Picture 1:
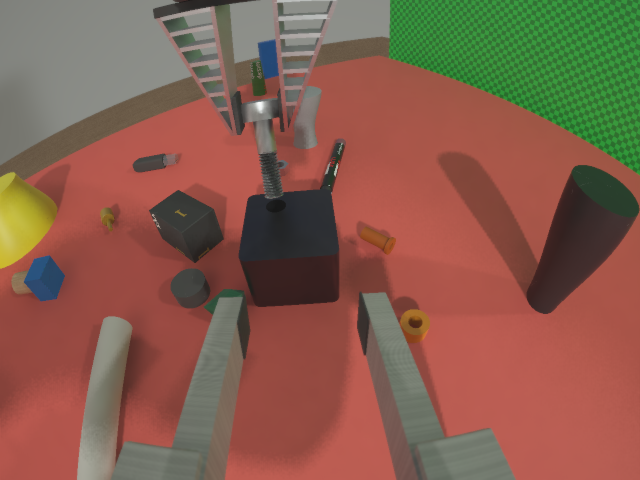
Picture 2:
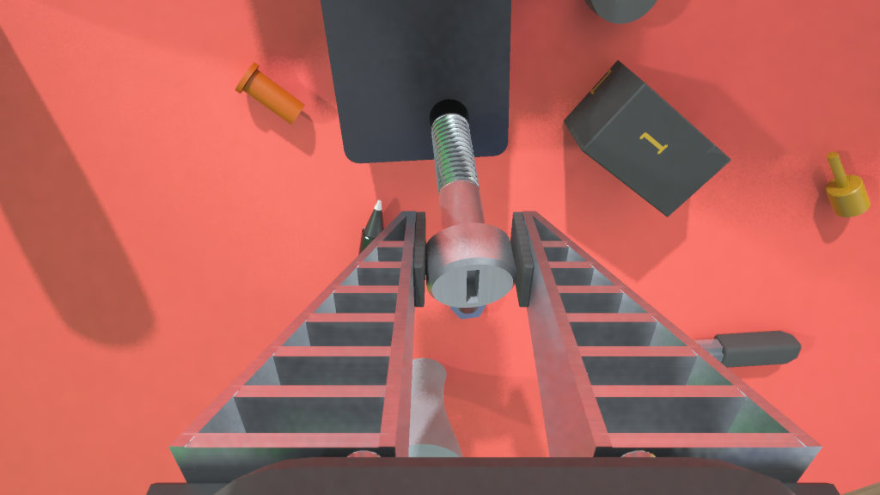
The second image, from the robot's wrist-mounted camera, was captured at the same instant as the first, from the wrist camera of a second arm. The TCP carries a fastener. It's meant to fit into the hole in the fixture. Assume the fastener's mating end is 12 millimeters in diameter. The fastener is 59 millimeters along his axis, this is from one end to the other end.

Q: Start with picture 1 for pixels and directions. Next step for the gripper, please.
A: Swing the fastener's rear end 21° closer to the camera, pivoting on its tip. Then slide it straight in.
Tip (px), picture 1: [274, 196]
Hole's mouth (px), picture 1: [276, 205]
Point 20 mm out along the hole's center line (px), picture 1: [271, 179]
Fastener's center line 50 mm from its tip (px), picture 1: [261, 115]
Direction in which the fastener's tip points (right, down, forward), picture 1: [0.12, 0.91, 0.40]
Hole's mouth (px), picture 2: [449, 118]
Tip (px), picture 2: [449, 127]
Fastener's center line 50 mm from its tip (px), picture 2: [468, 258]
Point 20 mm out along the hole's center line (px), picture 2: [451, 142]
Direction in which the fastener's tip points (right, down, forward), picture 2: [-0.09, -0.81, 0.58]
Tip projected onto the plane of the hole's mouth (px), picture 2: [448, 118]
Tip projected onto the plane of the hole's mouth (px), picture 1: [276, 205]
